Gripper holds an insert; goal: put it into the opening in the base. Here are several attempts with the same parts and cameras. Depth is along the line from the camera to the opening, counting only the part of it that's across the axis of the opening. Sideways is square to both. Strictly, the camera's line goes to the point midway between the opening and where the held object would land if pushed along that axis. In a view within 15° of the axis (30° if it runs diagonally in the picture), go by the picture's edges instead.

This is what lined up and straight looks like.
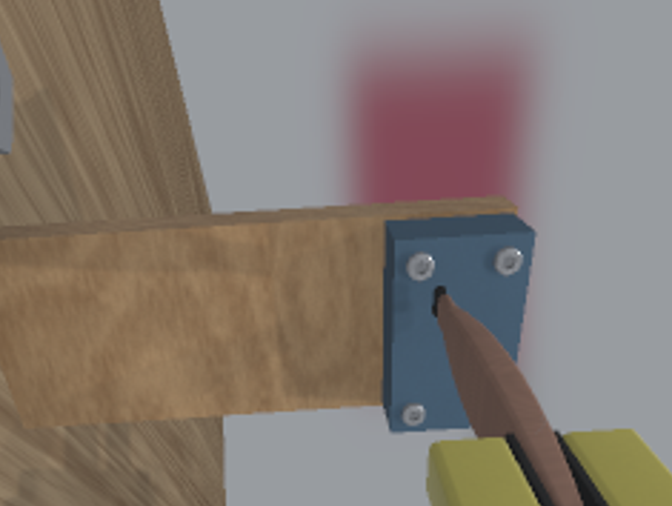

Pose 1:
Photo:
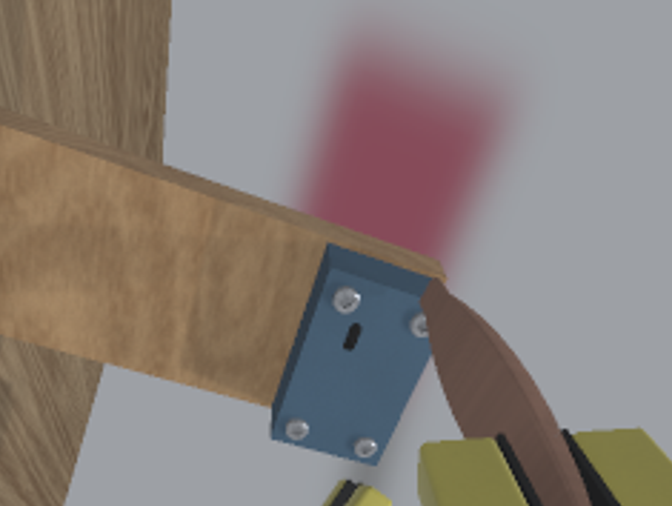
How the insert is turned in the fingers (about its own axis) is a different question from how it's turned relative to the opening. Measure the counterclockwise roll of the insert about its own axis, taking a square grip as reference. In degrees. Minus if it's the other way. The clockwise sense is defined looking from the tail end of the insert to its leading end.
-27
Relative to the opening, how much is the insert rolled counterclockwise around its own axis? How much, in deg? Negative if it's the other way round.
-5
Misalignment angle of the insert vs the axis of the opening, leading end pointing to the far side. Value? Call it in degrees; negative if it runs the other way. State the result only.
-2
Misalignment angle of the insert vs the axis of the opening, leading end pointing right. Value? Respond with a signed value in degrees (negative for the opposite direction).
-4
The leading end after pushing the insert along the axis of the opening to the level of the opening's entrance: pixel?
[425, 281]

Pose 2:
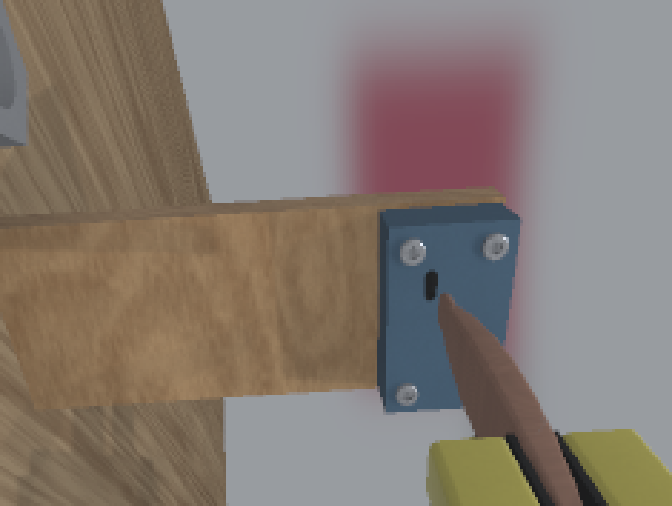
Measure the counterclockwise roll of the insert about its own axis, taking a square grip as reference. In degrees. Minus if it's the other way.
0
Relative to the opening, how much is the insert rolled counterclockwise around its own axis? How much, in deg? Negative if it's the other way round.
0
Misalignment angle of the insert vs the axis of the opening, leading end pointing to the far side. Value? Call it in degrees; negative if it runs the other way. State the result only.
0
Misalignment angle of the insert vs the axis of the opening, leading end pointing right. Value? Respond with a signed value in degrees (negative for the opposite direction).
0
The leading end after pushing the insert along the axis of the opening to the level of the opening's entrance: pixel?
[430, 285]

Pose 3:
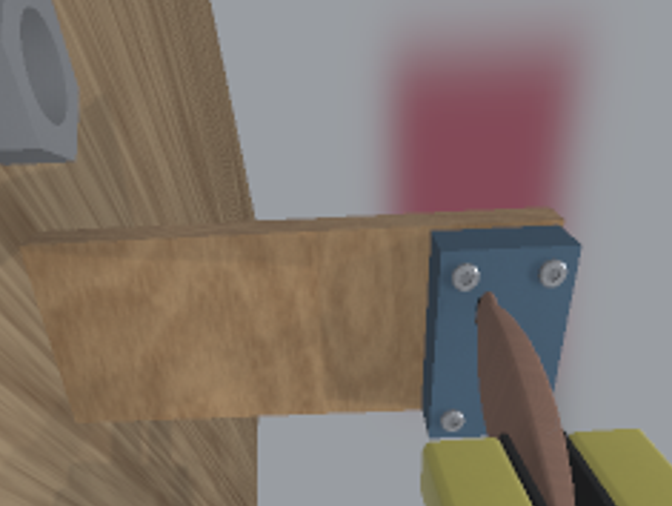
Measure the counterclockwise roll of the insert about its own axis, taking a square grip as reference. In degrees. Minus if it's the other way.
-12
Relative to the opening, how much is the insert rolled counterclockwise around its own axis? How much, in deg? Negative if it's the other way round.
-12
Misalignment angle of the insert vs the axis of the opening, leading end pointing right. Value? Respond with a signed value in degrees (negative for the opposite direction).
4
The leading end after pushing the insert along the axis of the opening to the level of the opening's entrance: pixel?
[479, 296]

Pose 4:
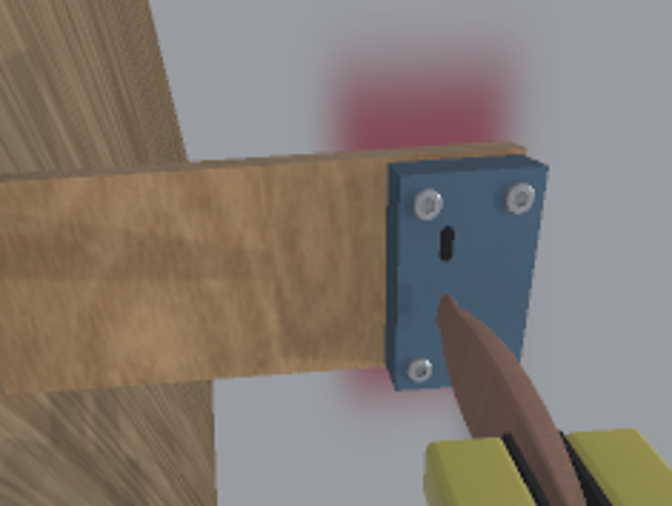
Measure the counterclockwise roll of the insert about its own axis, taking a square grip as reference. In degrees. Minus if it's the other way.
-11
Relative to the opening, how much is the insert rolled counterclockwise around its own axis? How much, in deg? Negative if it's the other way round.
-11
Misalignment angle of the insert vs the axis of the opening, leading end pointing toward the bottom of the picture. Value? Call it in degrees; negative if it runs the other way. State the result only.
-1
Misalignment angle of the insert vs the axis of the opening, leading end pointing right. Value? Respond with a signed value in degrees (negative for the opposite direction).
1
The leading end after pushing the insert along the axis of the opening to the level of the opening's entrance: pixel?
[439, 302]

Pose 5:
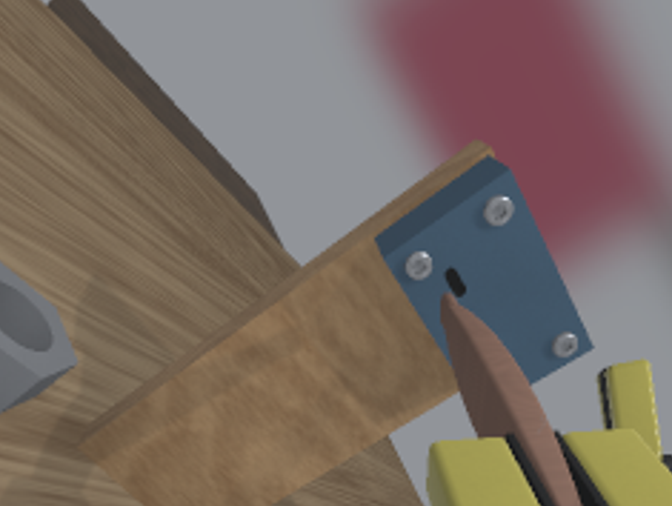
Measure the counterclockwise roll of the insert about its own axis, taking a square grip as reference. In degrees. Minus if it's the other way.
0
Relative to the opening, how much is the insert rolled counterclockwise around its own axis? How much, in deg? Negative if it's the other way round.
-32
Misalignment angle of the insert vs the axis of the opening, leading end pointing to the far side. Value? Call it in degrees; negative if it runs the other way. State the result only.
0
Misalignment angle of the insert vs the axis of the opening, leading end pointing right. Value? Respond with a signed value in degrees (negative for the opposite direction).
1
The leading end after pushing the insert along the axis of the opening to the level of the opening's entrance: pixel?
[441, 299]

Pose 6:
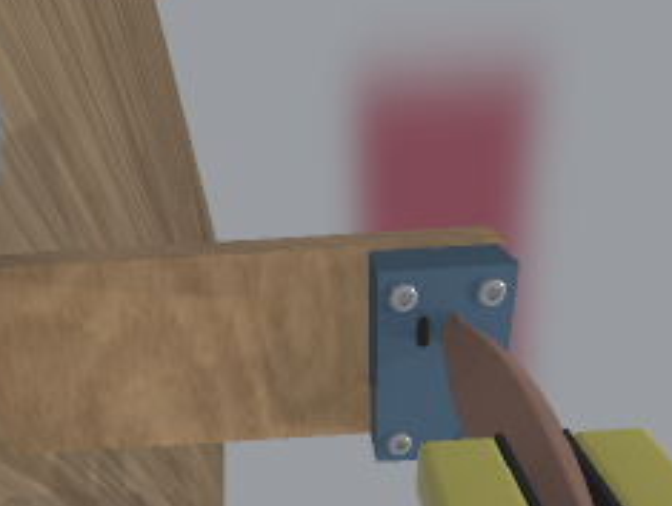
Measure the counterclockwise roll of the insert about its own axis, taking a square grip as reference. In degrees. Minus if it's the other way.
-28
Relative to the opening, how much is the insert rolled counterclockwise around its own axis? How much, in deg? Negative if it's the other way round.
-28
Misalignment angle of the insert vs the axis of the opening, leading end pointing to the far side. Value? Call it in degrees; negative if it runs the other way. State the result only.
3
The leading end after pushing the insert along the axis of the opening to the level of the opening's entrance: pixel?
[449, 327]

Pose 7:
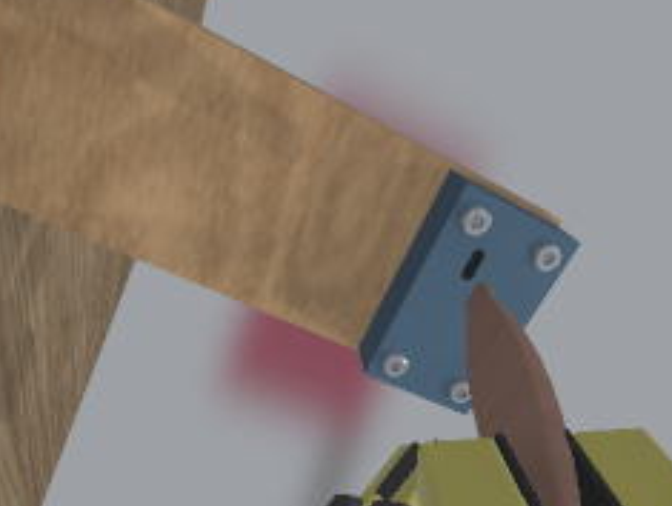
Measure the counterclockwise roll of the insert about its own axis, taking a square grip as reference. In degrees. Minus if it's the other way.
-27
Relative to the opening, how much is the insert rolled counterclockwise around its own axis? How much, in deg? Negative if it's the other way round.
1
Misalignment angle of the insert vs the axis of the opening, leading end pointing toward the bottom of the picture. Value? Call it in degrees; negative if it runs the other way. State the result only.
-3
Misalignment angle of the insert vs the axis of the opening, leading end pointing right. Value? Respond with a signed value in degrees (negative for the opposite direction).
6
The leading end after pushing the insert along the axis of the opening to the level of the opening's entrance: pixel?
[464, 280]
